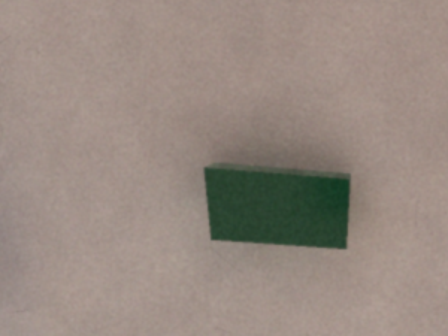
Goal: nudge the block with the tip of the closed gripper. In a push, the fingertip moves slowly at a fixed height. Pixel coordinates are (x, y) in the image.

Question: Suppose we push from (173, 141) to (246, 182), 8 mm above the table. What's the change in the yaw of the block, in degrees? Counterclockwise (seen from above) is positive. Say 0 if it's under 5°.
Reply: 0
